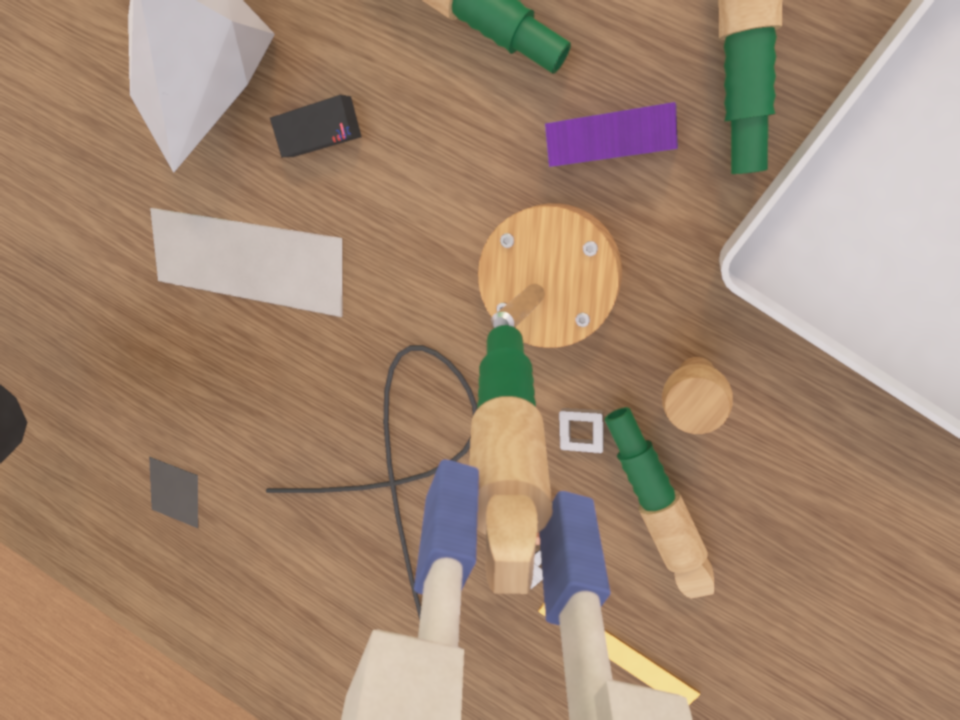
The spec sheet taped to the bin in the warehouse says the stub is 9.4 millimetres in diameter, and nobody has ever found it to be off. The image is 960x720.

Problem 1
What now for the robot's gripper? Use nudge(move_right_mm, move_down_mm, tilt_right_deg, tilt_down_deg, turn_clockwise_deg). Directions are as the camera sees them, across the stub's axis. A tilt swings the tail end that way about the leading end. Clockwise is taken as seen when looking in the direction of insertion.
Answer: nudge(-3.8, -3.6, -17, -13, 0)
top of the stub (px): (501, 324)
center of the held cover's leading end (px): (504, 340)
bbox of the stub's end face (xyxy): [493, 316, 508, 332]
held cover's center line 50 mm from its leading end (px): (507, 424)
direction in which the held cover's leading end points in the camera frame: [0.02, -0.54, 0.84]
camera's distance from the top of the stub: 23.4 cm
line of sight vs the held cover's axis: 31 degrees
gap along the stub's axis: 7.7 mm
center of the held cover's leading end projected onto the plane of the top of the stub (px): (510, 334)
